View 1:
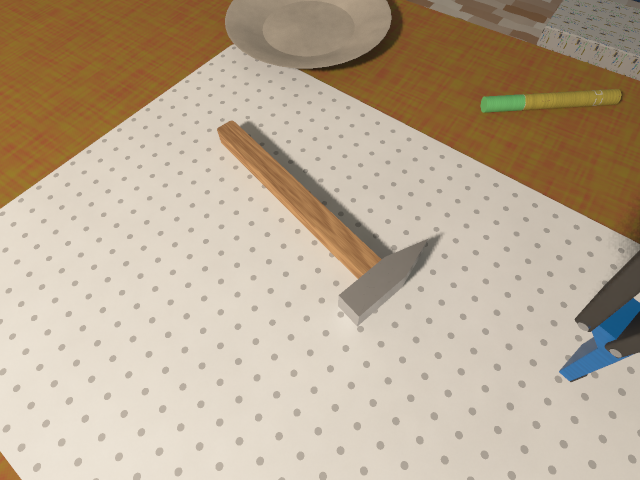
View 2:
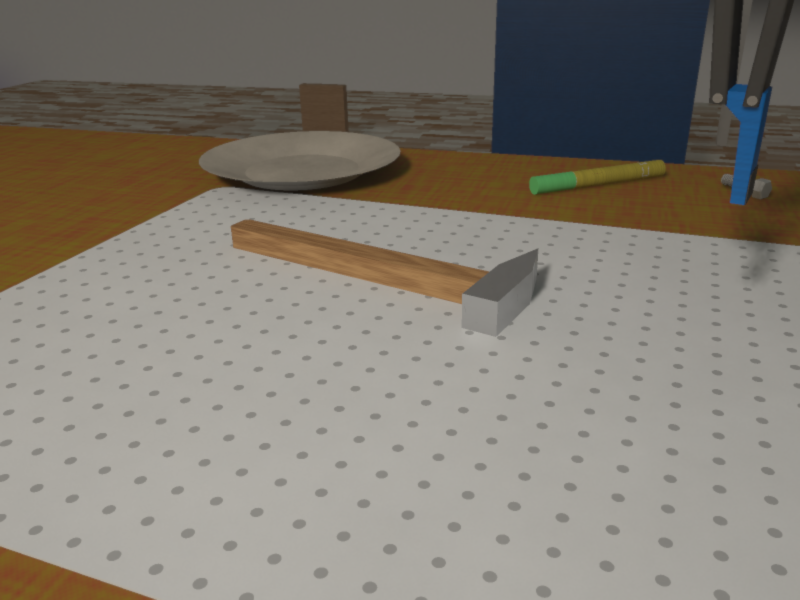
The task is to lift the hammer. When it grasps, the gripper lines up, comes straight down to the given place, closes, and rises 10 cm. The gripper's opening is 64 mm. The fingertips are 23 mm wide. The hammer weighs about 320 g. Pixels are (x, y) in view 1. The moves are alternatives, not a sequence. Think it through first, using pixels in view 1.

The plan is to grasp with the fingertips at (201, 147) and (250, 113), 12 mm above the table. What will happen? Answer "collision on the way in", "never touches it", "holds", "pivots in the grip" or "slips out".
Way in: clear.
The fingers overlap it by 5 mm from their tips.
Width at the pads: 20 mm
Once gripped, the pads press on it head-on.
Weight: about 320 g
Center of mass: (366, 269), 203 mm horizontally from the middle of where it's gripped
That's more twist than the pads can resist.
Answer: pivots in the grip

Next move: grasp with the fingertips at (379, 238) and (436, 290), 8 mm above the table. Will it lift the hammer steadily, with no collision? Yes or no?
Way in: clear.
The fingers overlap it by 15 mm from their tips.
Width at the pads: 18 mm
Once gripped, the pads press on it about 15° from head-on.
Weight: about 320 g
Center of mass: (366, 269), 34 mm horizontally from the middle of where it's gripped
The pads can hold that.
Answer: Yes

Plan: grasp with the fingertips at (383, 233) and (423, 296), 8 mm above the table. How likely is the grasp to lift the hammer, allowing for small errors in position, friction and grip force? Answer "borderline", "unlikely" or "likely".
Way in: clear.
The fingers overlap it by 14 mm from their tips.
Width at the pads: 22 mm
Once gripped, the pads press on it about 10° from head-on.
Weight: about 320 g
Center of mass: (366, 269), 31 mm horizontally from the middle of where it's gripped
The pads can hold that.
Answer: likely
